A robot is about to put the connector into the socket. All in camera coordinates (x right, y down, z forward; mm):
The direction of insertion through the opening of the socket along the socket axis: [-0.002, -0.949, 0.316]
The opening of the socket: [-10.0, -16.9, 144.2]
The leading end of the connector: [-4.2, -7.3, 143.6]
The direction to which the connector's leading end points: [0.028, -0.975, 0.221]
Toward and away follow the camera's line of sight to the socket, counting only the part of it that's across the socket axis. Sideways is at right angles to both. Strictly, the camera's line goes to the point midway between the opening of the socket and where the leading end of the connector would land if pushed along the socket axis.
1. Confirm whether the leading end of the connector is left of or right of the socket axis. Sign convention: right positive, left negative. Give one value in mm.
6.0

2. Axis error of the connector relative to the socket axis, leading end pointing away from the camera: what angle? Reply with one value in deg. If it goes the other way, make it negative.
-5.7

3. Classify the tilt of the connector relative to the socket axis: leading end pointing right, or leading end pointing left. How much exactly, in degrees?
Right, 1.4 degrees

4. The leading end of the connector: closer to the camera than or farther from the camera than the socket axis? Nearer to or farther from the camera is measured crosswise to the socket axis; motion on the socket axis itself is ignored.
Farther
